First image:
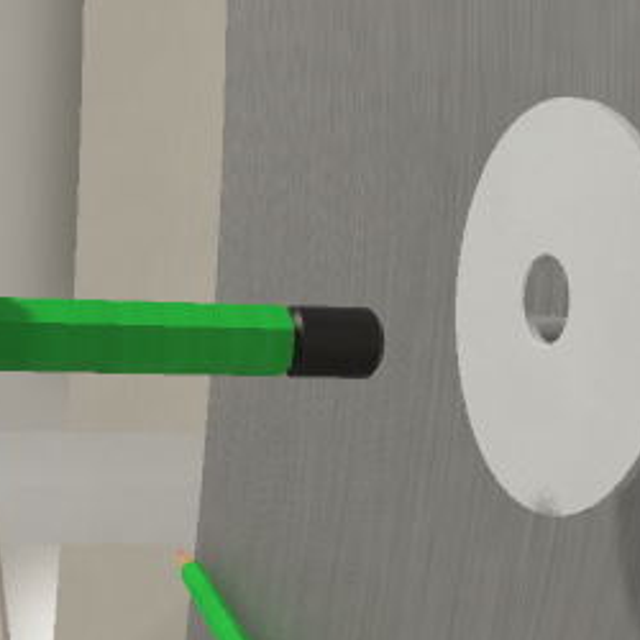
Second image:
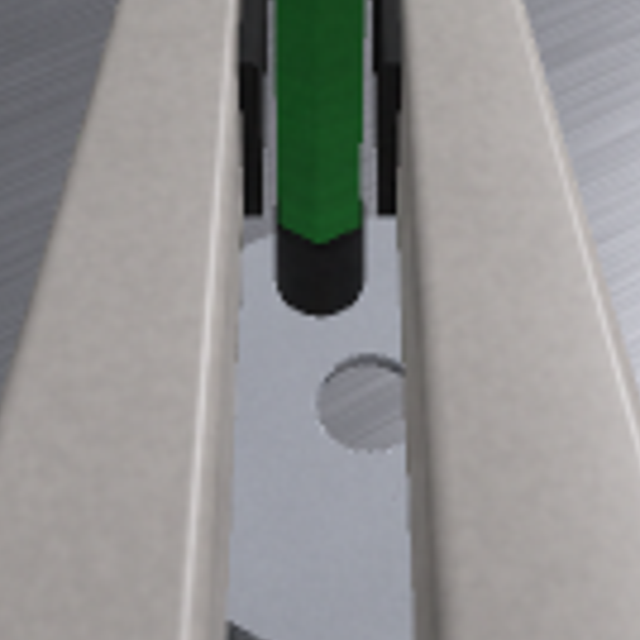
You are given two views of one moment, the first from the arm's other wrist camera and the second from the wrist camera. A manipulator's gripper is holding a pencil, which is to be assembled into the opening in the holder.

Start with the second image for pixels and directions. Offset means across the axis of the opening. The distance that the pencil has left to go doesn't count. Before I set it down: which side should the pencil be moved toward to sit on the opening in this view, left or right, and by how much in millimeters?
Right, 4.8 millimeters
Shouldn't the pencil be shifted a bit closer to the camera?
No
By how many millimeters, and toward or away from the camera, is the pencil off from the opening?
2.8 mm toward the camera.
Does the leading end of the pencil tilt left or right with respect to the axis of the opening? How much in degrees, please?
0°
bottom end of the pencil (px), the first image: (373, 343)
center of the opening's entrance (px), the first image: (544, 300)
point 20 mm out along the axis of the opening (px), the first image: (397, 294)
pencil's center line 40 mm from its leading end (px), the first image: (20, 334)
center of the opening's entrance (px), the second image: (369, 402)
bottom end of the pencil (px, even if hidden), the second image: (320, 286)
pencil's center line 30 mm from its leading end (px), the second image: (320, 50)
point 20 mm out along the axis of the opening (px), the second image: (373, 277)
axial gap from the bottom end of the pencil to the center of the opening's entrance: 22.4 mm
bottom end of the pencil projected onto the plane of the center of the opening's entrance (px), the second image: (320, 427)
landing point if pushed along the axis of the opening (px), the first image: (539, 347)
